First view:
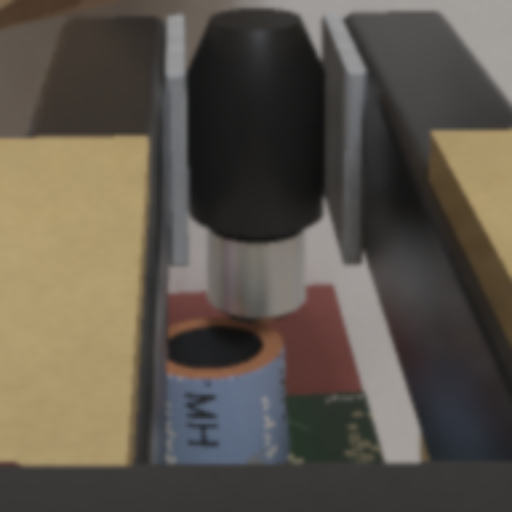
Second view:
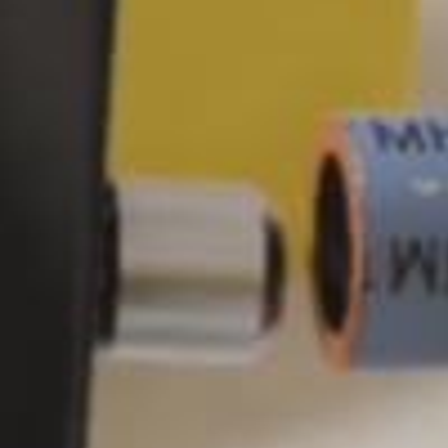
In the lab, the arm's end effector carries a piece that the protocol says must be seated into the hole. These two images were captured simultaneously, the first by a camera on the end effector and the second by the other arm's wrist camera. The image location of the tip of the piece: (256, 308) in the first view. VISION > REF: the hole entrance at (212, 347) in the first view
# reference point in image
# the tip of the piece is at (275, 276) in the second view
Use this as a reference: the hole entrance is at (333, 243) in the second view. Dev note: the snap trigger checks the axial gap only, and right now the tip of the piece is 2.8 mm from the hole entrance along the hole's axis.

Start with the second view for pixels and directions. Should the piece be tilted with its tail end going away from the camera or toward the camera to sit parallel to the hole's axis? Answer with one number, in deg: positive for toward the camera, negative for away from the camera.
1.5
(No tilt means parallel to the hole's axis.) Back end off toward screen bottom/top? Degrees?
Toward screen top, 3.9°
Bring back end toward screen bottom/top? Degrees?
Toward screen bottom, 3.9°
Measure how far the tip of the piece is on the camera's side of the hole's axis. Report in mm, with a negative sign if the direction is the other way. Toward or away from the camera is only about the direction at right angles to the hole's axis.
-7.6
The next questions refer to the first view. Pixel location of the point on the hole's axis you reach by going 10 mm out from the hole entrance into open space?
(207, 274)
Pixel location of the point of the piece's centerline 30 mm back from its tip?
(255, 91)
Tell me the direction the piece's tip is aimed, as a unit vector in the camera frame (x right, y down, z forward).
[0.03, 0.96, 0.28]
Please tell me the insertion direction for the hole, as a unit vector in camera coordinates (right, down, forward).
[0.08, 0.97, 0.23]
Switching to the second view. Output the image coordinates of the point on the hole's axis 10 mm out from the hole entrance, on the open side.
(193, 245)
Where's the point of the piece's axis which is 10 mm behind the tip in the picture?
(138, 269)
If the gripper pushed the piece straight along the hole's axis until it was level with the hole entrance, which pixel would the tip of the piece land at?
(312, 275)
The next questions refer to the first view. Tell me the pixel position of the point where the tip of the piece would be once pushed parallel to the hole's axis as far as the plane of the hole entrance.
(257, 327)
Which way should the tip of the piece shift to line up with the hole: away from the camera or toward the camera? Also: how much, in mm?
toward, 5.1 mm
